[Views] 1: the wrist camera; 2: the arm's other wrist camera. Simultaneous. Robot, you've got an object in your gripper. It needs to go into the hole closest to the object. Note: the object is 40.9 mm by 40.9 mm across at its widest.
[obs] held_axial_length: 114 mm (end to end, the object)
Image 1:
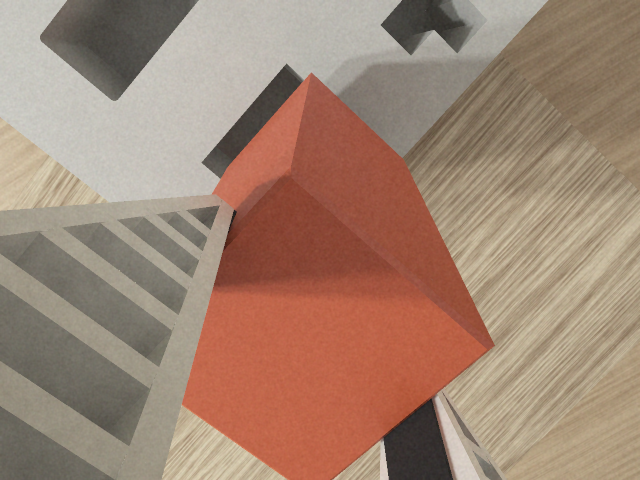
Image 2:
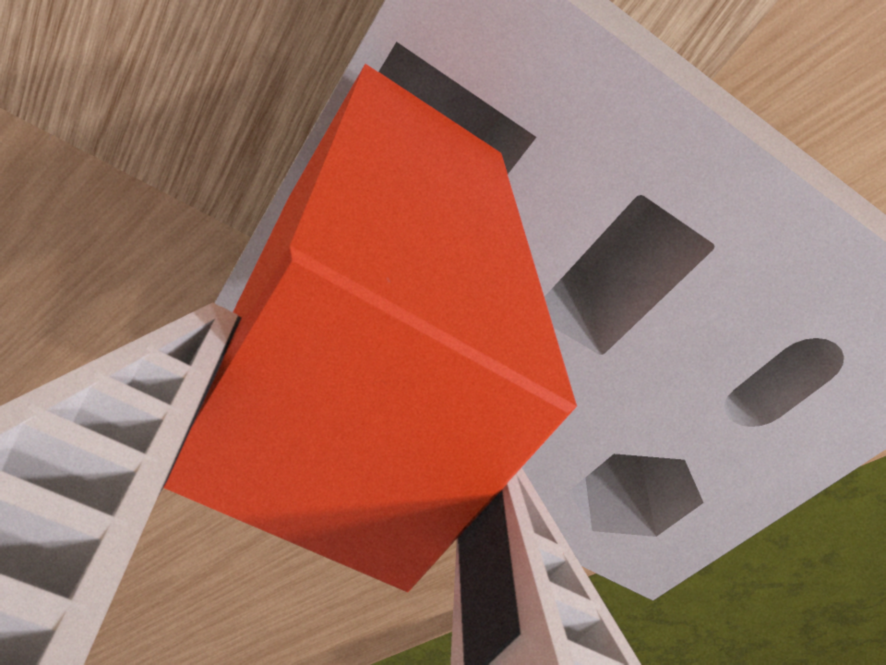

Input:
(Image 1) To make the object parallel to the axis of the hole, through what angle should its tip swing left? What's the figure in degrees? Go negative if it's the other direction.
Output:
6

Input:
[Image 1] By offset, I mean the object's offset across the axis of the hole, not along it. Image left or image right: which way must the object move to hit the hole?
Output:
Image left

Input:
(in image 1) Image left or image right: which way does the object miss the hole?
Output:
Image right

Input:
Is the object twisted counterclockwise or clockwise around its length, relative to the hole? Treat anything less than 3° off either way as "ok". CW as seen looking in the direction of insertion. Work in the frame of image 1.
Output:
ok

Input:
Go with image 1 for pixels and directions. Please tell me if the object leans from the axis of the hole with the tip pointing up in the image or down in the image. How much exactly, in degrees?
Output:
6° up

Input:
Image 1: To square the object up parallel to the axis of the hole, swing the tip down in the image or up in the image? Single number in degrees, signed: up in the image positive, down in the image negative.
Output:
-6
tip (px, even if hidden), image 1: (315, 162)
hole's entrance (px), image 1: (292, 157)
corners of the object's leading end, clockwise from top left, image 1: (311, 76), (399, 159), (319, 239), (232, 165)
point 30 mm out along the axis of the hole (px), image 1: (296, 171)
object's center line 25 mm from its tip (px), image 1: (314, 184)
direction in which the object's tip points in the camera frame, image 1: [0.01, -0.38, 0.93]
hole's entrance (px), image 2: (423, 156)
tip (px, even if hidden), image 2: (393, 174)
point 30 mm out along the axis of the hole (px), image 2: (413, 207)
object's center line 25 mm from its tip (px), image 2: (389, 207)
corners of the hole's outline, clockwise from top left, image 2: (396, 41), (536, 137), (446, 253), (316, 175)
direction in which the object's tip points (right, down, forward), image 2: [-0.02, -0.50, 0.87]
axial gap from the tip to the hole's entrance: 10 mm
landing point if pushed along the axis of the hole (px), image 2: (397, 159)
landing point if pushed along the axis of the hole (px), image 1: (313, 158)

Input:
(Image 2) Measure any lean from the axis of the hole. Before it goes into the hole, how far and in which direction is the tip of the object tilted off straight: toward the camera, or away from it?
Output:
8° away from the camera

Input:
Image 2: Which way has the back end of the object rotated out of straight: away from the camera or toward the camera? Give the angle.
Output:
Toward the camera, 8°
